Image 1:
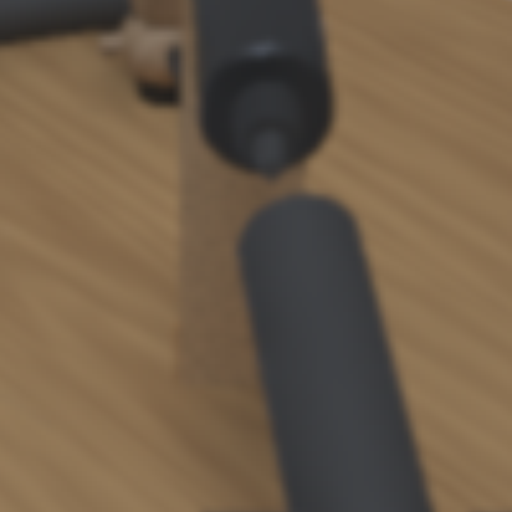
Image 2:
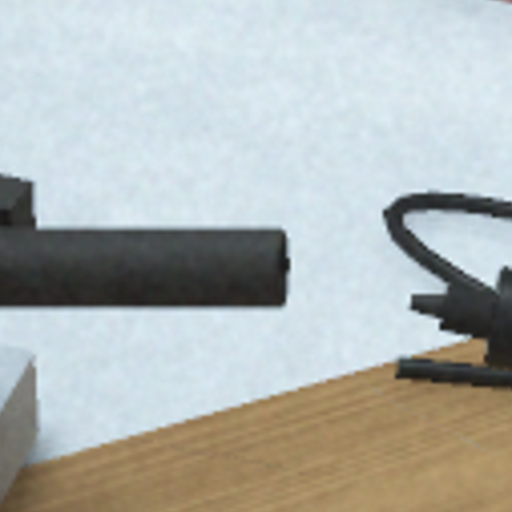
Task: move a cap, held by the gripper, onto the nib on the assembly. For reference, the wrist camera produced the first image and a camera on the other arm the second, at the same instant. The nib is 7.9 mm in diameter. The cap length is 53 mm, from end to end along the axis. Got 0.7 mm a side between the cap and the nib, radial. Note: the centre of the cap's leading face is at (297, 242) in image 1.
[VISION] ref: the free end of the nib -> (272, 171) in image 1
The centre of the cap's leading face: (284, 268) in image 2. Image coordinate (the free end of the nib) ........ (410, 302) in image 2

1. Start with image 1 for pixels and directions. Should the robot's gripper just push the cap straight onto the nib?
No. Swing the cap's back end 4° to the left and 8° toward the viewer, pivoting on its leading end. Move the cap 2 mm to the left and 3 mm away from the viewer. Then slide it straight on.
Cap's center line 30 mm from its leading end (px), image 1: (347, 460)
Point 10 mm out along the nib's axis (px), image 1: (276, 219)
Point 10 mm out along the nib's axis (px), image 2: (347, 291)
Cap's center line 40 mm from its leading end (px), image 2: (22, 268)
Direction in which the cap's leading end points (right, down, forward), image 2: [1.00, 0.00, 0.01]
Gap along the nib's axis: 20 mm
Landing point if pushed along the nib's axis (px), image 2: (411, 290)
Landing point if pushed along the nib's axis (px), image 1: (286, 142)
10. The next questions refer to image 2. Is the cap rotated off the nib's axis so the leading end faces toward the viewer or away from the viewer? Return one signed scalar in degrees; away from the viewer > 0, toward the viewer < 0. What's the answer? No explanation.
0
